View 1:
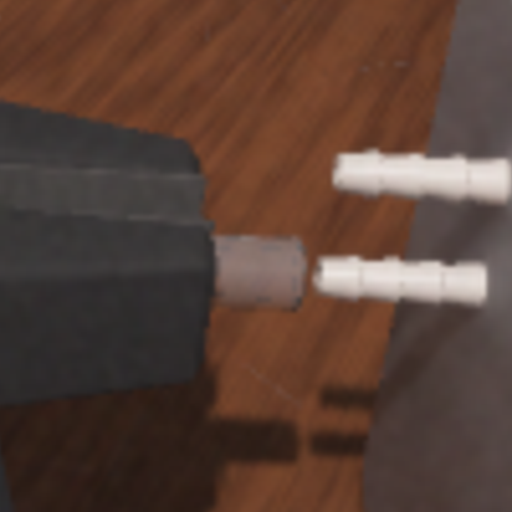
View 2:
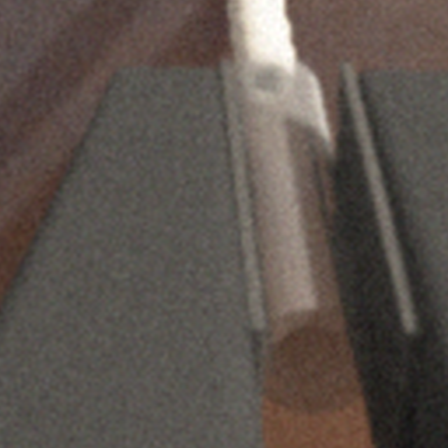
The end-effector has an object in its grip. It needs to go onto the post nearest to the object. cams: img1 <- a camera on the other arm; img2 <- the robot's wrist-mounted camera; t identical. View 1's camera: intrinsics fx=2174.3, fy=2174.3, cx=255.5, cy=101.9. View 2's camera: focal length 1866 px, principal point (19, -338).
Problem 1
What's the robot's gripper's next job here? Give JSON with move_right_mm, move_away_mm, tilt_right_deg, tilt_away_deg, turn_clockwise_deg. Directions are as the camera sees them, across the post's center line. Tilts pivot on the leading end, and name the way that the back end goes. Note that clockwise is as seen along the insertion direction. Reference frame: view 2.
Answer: {"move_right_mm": 0.1, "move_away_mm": 0.0, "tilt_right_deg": 0, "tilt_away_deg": 0, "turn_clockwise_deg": 0}
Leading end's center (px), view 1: (299, 275)
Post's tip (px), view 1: (318, 277)
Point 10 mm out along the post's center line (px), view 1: (219, 271)
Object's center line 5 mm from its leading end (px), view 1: (250, 272)
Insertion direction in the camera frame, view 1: [0.98, 0.07, 0.17]
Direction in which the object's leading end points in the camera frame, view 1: [0.98, 0.07, 0.17]
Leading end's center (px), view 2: (269, 96)
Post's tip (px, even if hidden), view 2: (268, 83)
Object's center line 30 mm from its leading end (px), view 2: (311, 355)
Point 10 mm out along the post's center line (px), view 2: (280, 154)
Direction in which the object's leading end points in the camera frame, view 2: [0.05, -0.28, 0.96]
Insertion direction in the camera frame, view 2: [0.05, -0.28, 0.96]
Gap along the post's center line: 1.9 mm
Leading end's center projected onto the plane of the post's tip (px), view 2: (267, 83)
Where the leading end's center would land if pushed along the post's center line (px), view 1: (318, 276)
